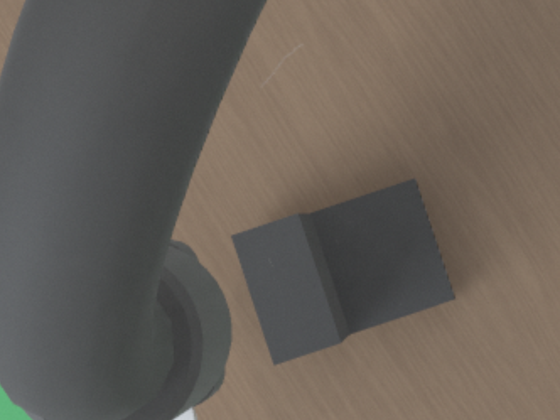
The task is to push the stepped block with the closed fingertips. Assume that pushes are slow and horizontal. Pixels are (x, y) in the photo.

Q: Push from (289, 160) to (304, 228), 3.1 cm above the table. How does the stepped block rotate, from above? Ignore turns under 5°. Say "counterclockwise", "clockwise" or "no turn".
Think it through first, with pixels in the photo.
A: In the photo, it goes mostly down.
The center of mass is at (316, 278).
The push's line passes through the center of mass.
Pushing down, through the center of mass, slides it with almost no turn.
Answer: no turn
